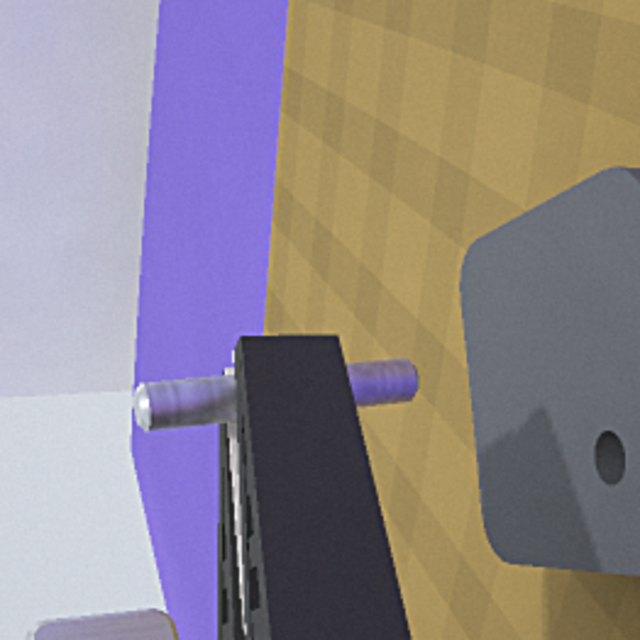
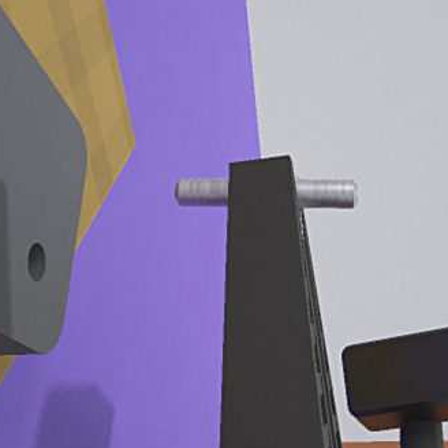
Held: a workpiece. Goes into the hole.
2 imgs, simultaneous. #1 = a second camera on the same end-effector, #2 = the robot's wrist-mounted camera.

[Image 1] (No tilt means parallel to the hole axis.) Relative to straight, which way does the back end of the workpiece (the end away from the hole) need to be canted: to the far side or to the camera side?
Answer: Far side
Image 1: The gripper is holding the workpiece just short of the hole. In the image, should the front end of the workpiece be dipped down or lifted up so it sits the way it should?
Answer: down
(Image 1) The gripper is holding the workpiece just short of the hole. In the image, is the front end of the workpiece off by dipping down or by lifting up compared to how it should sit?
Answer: up
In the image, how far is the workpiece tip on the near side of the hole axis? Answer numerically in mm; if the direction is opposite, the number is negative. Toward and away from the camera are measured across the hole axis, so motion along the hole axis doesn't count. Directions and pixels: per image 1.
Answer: -2
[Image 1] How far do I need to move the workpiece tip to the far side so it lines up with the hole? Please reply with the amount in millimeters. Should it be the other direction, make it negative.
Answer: -2
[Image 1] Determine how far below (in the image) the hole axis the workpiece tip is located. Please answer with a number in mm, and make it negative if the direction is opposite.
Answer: -11
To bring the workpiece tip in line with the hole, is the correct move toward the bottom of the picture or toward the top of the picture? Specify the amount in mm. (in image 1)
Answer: 11 mm down
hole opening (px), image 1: (609, 458)
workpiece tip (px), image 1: (411, 379)
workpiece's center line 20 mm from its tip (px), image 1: (245, 396)
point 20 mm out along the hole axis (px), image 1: (465, 473)
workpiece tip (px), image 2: (177, 192)
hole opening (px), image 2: (37, 262)
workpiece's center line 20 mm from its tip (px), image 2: (289, 193)
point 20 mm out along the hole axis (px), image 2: (147, 256)
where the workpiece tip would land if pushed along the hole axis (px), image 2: (43, 200)
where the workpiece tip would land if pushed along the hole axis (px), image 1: (593, 367)
